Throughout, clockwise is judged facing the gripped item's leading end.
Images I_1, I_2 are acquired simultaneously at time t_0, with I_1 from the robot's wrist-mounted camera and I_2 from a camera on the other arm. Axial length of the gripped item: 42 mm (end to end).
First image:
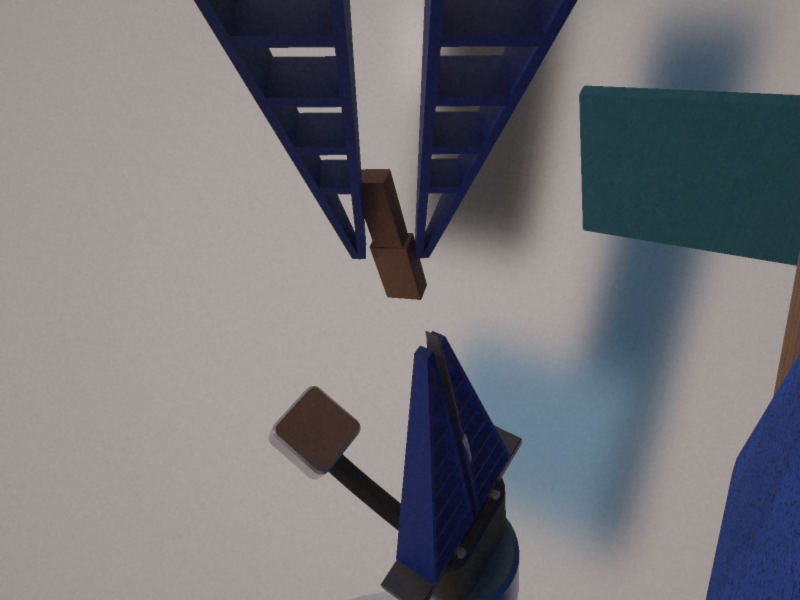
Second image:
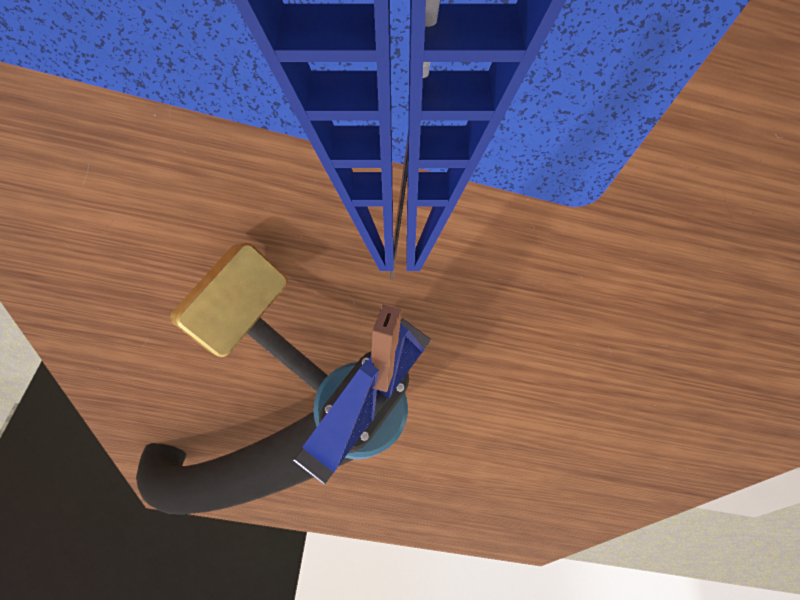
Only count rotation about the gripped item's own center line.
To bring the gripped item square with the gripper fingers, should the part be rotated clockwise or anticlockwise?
Clockwise
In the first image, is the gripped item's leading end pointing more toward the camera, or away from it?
Away
